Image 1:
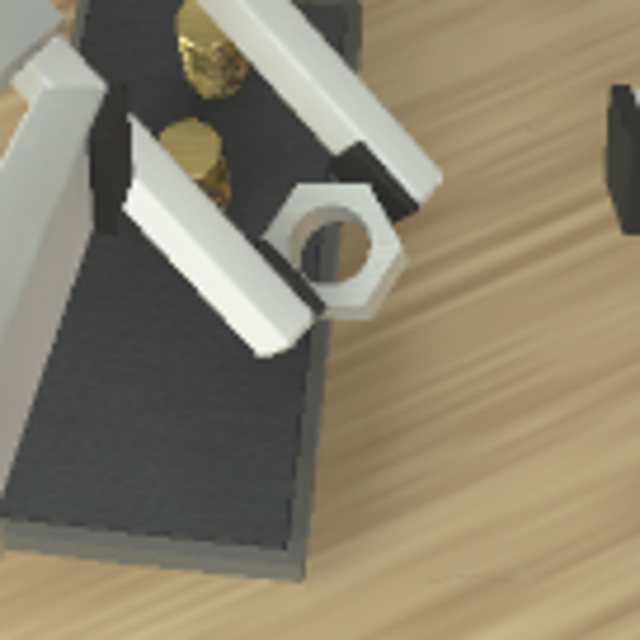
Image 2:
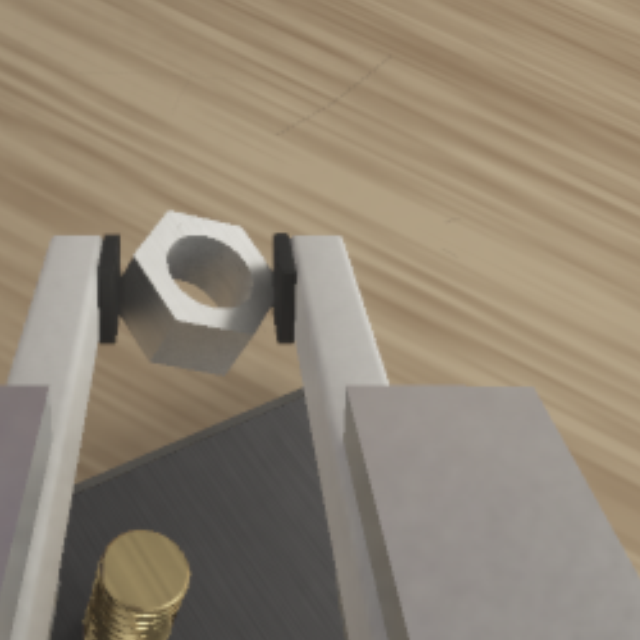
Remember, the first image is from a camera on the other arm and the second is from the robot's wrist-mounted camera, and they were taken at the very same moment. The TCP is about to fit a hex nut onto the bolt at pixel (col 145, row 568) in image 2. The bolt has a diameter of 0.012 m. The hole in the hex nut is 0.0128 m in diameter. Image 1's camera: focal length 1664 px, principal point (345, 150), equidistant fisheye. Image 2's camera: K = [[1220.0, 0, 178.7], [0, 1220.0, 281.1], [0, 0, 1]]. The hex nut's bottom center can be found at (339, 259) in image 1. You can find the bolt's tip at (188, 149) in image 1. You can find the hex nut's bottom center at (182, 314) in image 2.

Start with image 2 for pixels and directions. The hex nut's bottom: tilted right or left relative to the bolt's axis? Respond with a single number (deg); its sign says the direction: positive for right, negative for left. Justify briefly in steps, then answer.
Bottom at (182, 314)
10 mm back along its center line: (209, 272)
If it were straight, that would be at (195, 268)
The difference has a component of 14.7 px right
At about 7.35 px/mm, that's 14.7 / 7.35 = 2.0 mm
Its back end leans asin(2.0 / 10) = 12° that way, so its bottom points left
=> -12
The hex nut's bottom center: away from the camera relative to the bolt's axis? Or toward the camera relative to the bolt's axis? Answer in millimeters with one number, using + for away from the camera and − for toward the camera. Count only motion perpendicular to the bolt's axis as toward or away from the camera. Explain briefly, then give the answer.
Image 2: bottom at (182, 314), bolt at (145, 568)
Image 1: bottom at (339, 259), bolt at (188, 149)
Let g be the gap along the axis, d the offset away from image 2's camera, and s the offset to the right in image 2
s ≈ -5.0 mm
In image 2 it looks 34.9 mm out along the axis: 0.49 g + 0.87 d + 0.03 s = 34.9
In image 1 it looks -22.2 mm out along the axis: 0.44 g - 0.81 d - 0.39 s = -22.2
Solving: g = 9.5 mm, d = 35.0 mm
=> 35.0
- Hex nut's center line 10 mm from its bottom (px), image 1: (330, 245)
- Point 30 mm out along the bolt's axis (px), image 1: (170, 65)
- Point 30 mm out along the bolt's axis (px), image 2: (188, 436)
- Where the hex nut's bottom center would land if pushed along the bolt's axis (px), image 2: (171, 355)
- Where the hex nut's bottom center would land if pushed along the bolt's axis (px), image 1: (340, 280)
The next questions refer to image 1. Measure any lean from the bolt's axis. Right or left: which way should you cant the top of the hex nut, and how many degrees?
Right, 9 degrees
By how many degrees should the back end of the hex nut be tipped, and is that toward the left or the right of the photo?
9°, toward the right.
